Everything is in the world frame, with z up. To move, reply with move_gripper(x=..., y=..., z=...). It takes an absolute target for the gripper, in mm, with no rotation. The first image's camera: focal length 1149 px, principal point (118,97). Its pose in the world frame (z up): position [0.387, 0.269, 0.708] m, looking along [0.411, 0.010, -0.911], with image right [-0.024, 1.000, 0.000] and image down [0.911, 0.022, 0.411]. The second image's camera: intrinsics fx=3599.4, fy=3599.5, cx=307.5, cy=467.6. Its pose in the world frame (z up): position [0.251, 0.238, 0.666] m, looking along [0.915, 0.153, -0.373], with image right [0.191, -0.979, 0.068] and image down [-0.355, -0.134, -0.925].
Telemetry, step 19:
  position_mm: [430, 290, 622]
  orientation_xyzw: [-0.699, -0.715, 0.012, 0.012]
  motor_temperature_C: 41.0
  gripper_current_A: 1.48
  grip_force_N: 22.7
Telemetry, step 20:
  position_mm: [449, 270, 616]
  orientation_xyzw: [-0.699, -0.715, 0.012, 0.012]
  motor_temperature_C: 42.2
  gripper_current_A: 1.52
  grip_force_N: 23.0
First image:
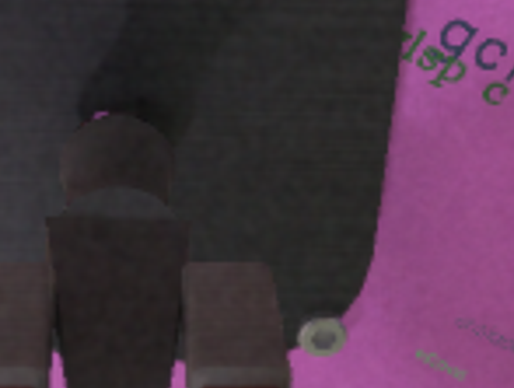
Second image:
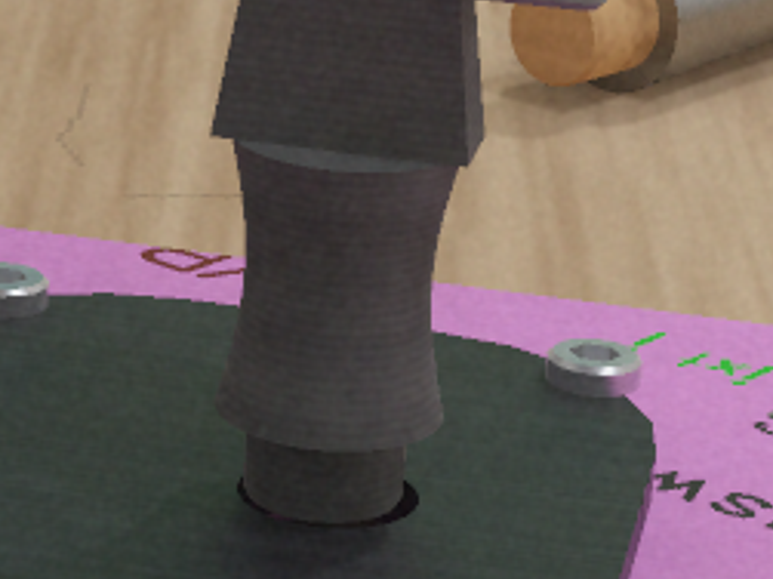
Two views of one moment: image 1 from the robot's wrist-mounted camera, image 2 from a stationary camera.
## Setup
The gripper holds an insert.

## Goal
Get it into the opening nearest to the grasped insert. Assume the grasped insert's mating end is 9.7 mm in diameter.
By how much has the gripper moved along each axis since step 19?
[19, -20, -6]
